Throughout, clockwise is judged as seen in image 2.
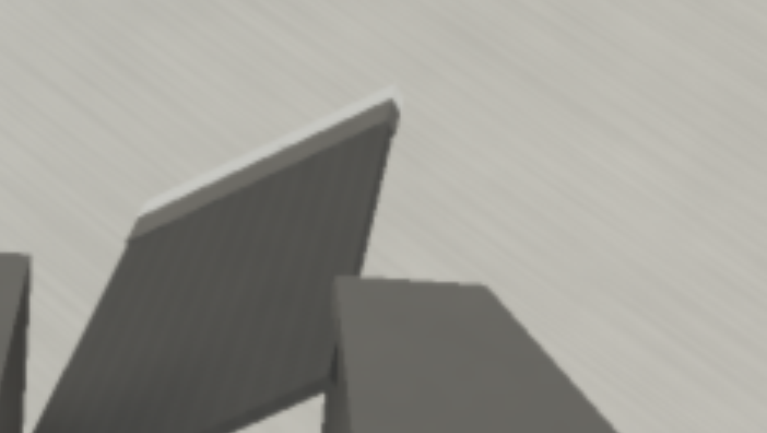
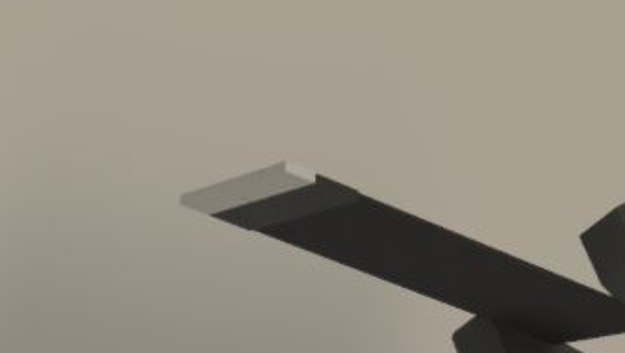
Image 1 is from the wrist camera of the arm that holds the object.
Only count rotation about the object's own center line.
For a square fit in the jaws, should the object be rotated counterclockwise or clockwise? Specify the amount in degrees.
counterclockwise, 31°

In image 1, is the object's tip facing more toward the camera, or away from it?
away
